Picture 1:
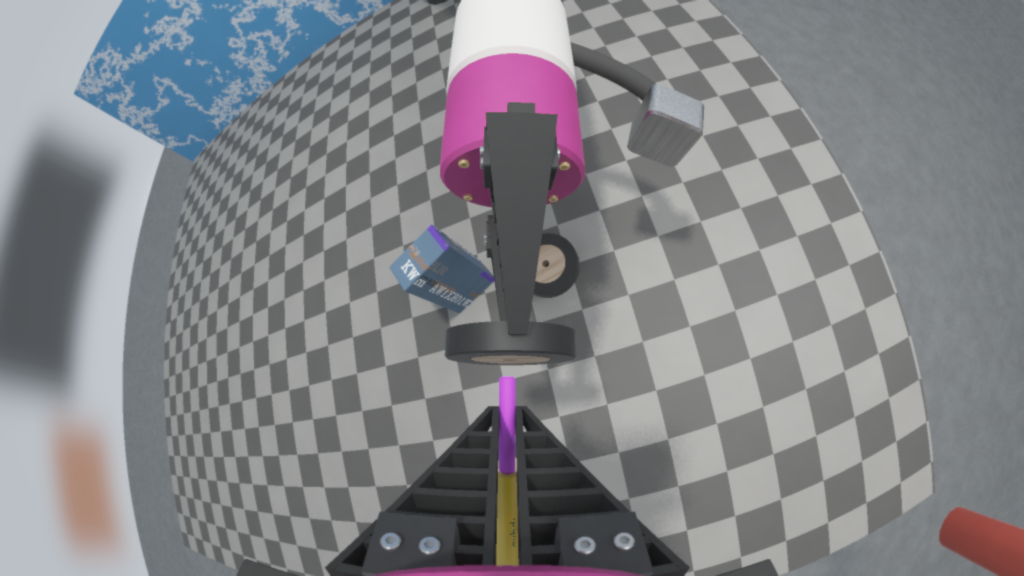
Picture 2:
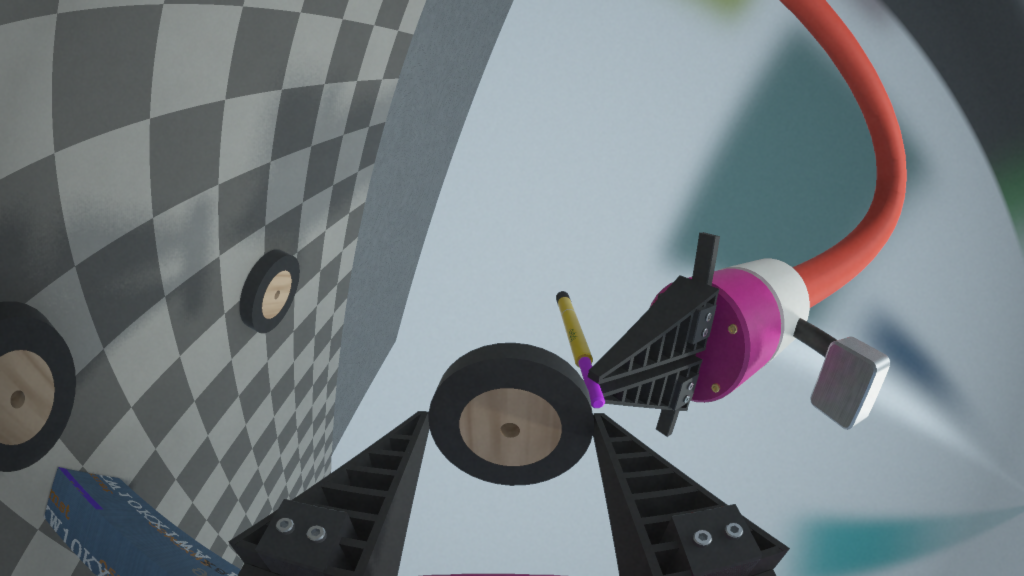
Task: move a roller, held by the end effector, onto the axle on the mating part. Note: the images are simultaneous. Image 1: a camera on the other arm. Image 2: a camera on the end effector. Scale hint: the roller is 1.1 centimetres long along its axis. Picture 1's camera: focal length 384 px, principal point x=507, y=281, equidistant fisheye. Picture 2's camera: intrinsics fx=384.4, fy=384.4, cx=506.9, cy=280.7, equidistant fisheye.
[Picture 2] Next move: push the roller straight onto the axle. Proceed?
No. Swing the roller's rear end 4 deg right, pivoting on its leading end. Move the roller 31.5 mm right and 8.9 mm away from the camera. Then slide it straight on.
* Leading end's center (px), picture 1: x=510, y=360
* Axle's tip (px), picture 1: x=507, y=376
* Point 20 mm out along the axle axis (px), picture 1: x=507, y=318
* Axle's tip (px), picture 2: x=598, y=404
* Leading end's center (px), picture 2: x=512, y=410
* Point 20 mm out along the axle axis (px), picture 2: x=608, y=438
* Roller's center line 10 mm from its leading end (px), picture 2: x=510, y=427
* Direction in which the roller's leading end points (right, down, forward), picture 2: [0.08, -0.30, 0.95]
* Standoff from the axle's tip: 6.6 mm
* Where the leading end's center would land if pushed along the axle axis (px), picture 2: x=512, y=399
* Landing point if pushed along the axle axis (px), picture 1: x=510, y=375
